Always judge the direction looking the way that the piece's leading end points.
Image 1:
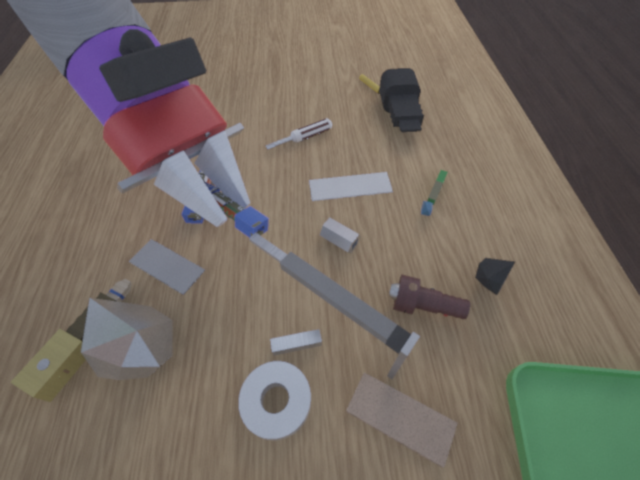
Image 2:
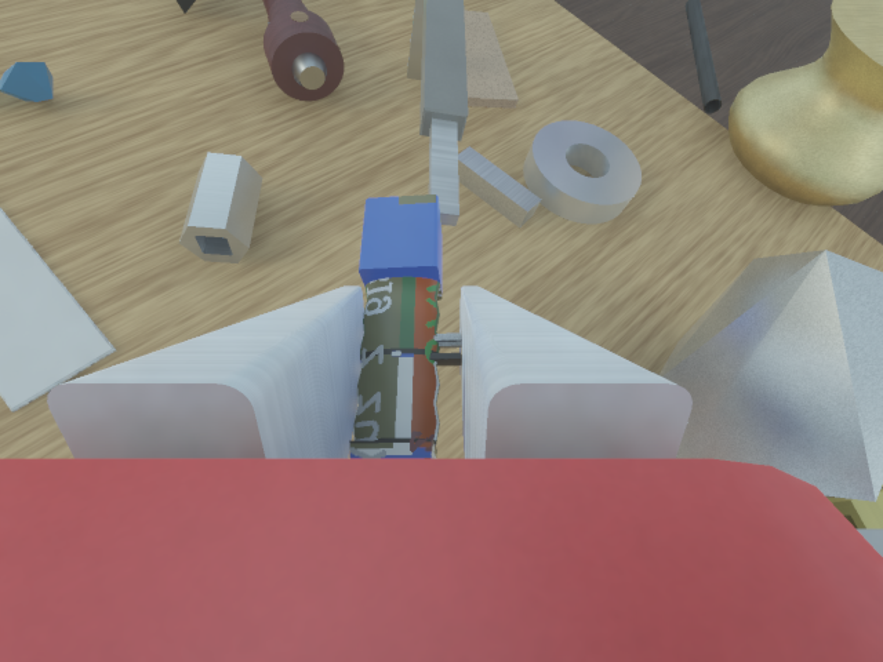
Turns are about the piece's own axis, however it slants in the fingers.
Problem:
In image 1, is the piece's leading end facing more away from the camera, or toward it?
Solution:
toward
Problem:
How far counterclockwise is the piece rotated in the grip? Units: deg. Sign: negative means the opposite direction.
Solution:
5
